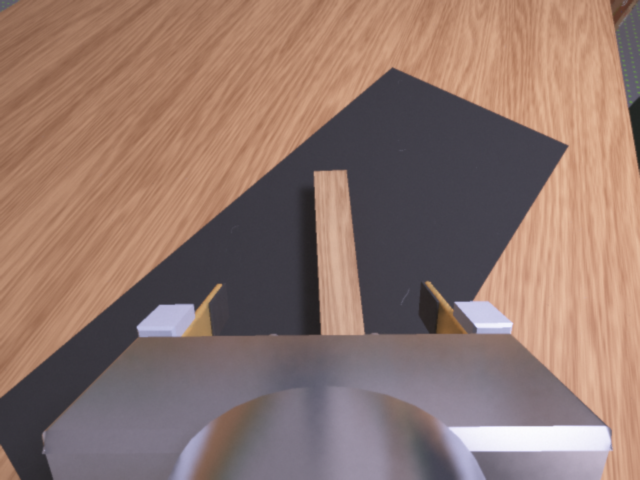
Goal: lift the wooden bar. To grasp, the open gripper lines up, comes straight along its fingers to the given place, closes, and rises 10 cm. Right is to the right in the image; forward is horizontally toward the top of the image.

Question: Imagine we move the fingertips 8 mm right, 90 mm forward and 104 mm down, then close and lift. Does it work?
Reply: Yes.

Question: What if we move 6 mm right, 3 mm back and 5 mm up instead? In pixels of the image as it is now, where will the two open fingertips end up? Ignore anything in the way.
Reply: (236, 303) and (434, 301)

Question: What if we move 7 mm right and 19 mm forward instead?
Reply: (245, 267) and (427, 265)
